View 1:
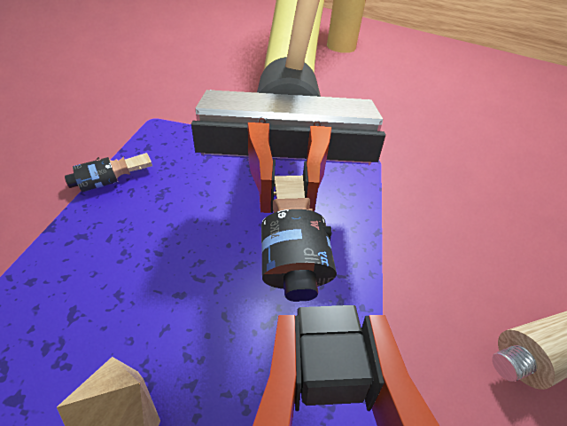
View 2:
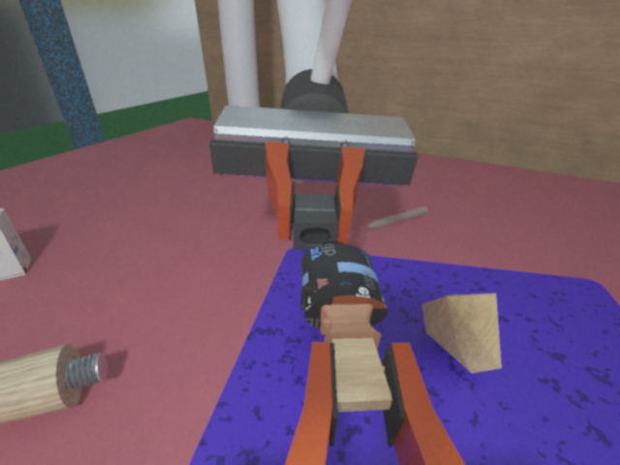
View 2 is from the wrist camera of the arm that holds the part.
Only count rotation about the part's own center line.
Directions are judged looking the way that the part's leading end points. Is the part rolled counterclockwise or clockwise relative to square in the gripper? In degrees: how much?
Clockwise, 2 degrees
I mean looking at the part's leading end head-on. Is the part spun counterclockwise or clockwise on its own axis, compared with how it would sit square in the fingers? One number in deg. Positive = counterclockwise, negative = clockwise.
2
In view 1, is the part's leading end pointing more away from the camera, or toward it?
Toward
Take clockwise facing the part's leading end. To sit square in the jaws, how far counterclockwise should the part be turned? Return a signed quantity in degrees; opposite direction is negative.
-2
